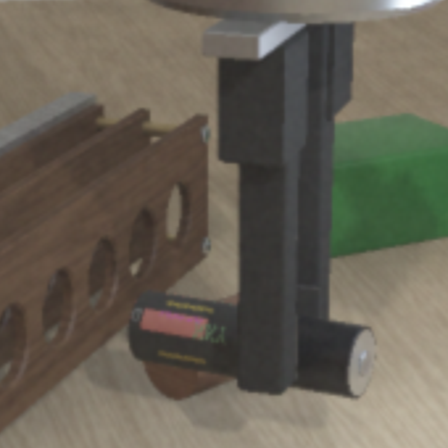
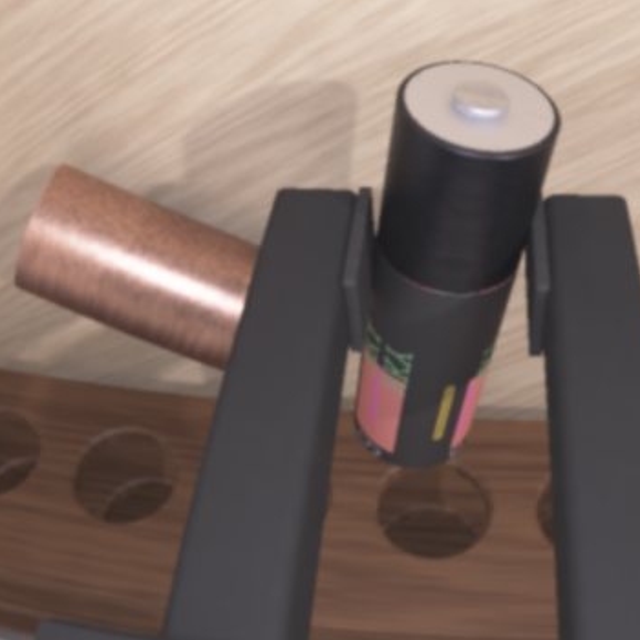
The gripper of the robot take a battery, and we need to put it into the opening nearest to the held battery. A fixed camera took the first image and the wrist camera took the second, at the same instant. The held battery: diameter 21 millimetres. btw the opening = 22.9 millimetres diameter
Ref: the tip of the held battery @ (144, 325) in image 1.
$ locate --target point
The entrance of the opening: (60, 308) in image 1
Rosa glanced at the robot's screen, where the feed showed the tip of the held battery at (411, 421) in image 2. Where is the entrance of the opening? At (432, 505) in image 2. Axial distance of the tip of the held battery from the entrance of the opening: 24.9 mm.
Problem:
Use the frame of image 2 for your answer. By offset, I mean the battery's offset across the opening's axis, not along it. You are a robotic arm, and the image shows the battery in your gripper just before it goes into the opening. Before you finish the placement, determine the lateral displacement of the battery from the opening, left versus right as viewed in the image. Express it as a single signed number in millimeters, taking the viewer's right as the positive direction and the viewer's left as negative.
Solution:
-5 mm
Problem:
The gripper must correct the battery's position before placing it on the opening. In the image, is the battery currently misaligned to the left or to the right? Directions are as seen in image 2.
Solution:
To the left
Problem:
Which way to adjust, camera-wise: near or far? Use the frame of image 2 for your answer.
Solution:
Near.
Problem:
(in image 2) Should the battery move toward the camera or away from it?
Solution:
toward
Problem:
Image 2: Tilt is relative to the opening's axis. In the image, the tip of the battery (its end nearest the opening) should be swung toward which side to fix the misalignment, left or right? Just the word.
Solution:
right
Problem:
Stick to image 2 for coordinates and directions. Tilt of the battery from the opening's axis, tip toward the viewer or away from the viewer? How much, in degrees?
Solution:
1° away
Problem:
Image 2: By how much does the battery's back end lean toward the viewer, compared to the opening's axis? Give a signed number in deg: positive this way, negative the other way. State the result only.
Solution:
1
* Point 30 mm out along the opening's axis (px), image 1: (154, 320)
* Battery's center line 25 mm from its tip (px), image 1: (219, 338)
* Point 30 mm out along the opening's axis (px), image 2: (436, 423)
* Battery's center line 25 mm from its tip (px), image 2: (429, 335)
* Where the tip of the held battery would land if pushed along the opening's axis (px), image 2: (410, 488)
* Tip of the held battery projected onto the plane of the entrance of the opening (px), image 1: (67, 315)
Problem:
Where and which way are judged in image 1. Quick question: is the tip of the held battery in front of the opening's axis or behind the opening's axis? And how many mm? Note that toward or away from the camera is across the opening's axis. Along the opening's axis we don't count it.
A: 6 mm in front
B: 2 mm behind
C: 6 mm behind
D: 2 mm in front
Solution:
C
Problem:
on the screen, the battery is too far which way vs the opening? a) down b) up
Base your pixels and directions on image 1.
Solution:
a
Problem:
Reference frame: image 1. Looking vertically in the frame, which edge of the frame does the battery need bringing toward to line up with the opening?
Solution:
The top edge
